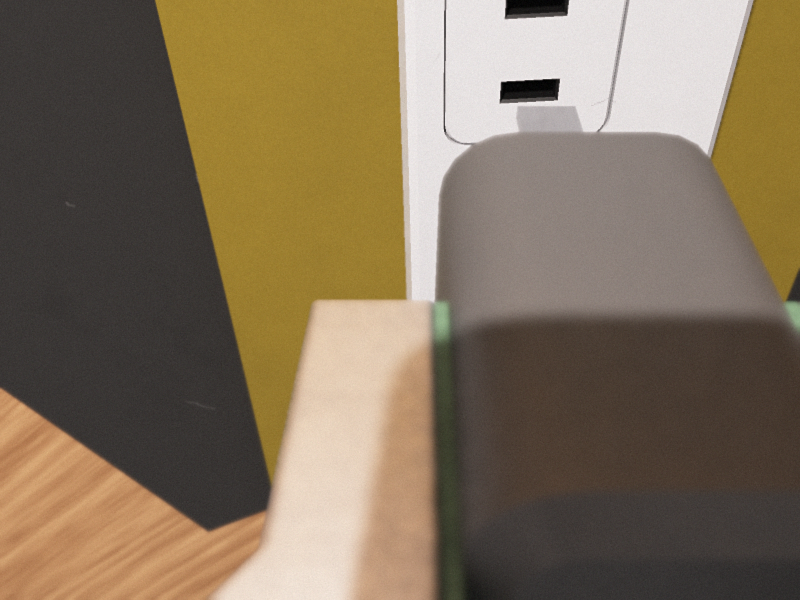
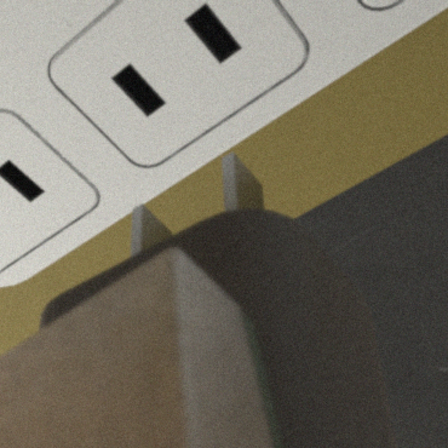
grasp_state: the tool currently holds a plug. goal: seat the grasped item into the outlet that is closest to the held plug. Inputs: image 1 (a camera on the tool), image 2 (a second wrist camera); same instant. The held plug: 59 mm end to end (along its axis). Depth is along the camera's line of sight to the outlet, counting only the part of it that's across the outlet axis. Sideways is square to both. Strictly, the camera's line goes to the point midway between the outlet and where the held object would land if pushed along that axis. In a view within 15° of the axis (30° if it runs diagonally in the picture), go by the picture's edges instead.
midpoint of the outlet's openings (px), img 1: x=533, y=49
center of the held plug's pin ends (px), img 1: x=538, y=159
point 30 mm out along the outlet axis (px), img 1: x=578, y=181
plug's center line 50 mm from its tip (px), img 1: x=626, y=541
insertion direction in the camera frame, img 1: [-0.05, -0.70, 0.71]
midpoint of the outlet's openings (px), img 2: x=174, y=63
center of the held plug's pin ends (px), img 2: x=195, y=195
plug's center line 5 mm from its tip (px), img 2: x=196, y=224
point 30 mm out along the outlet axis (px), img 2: x=177, y=202
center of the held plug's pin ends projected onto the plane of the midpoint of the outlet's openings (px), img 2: x=190, y=81
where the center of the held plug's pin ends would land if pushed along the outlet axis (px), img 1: x=506, y=51

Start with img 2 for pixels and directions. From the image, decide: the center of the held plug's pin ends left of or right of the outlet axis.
right

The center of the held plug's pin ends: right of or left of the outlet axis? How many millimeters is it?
right, 2.1 mm

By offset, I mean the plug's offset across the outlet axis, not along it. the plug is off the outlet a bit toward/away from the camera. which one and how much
away, 2.9 mm

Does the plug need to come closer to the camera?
Yes.

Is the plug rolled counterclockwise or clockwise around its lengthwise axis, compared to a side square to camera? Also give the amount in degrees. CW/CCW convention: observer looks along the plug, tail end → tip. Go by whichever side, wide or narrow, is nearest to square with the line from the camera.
counterclockwise, 32.7 degrees

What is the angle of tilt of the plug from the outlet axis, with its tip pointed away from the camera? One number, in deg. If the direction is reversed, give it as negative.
-3.9

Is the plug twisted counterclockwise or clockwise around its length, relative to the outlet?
clockwise

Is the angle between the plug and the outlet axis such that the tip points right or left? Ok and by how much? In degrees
right, 0.6 degrees
